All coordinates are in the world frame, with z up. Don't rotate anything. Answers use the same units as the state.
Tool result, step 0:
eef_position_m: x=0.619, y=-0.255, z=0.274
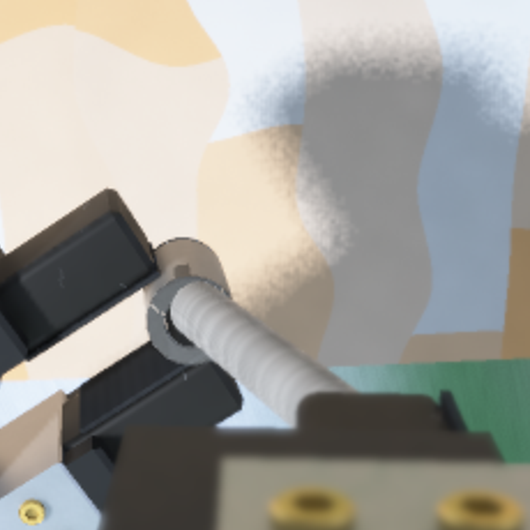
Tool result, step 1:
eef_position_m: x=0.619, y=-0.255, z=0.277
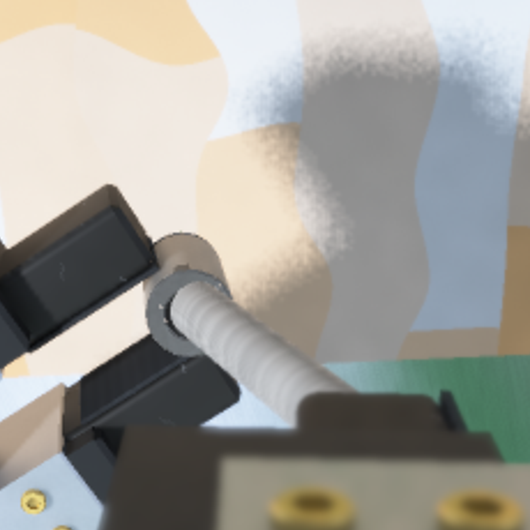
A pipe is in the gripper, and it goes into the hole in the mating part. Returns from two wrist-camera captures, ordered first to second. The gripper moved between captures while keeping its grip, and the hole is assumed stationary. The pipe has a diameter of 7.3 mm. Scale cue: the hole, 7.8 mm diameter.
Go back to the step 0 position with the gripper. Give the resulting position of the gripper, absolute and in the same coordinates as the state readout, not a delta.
x=0.619, y=-0.255, z=0.274
